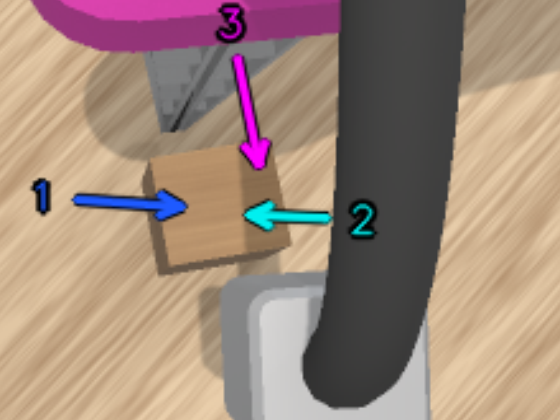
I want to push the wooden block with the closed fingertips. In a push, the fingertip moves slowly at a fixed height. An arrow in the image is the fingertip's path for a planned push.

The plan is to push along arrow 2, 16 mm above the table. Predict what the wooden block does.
It slides along with almost no turn.
